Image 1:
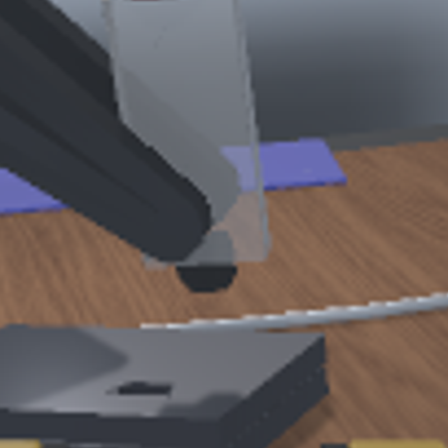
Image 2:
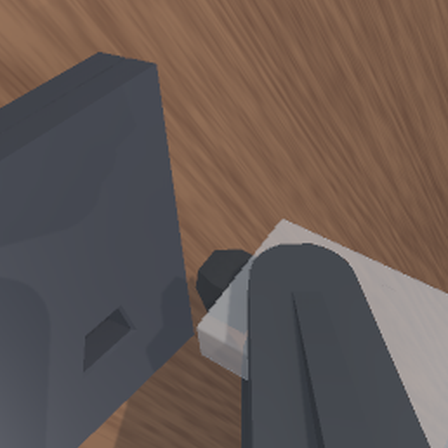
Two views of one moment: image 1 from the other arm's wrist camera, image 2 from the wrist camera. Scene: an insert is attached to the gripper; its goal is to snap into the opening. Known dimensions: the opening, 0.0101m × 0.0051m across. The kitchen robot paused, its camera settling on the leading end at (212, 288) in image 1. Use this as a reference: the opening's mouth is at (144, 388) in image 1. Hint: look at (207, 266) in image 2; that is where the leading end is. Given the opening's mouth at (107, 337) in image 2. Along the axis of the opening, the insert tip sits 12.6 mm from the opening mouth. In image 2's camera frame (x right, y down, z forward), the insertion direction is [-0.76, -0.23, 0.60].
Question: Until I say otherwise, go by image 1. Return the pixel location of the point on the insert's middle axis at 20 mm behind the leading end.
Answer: (194, 163)
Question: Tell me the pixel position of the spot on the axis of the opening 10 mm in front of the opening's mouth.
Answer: (138, 324)
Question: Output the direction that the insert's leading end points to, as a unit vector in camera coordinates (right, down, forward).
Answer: [0.14, 0.86, 0.48]
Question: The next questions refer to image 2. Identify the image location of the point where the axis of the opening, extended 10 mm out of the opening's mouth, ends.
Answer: (165, 364)
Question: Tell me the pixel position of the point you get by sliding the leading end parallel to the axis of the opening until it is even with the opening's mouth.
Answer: (129, 238)
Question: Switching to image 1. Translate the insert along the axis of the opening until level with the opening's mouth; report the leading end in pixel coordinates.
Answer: (218, 368)
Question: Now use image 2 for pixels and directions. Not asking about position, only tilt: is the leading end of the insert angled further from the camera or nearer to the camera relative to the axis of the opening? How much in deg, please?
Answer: 8 degrees nearer
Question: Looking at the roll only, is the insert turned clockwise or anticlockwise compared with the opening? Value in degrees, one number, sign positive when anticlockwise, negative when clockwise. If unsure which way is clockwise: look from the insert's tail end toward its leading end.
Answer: +13
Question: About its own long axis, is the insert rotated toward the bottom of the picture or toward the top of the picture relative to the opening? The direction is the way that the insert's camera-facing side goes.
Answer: Down
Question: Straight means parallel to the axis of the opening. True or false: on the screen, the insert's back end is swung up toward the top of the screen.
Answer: False
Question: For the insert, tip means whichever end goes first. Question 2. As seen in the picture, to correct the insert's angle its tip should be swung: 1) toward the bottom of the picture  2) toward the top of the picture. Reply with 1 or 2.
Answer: 1
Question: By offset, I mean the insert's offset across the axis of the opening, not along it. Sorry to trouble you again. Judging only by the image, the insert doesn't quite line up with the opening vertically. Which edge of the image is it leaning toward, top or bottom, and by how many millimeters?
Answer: Top, 13 mm
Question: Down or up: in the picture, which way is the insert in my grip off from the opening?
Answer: up
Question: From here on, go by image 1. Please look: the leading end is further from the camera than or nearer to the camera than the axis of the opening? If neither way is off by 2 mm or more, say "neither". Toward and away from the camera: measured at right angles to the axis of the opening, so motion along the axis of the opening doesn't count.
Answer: Further
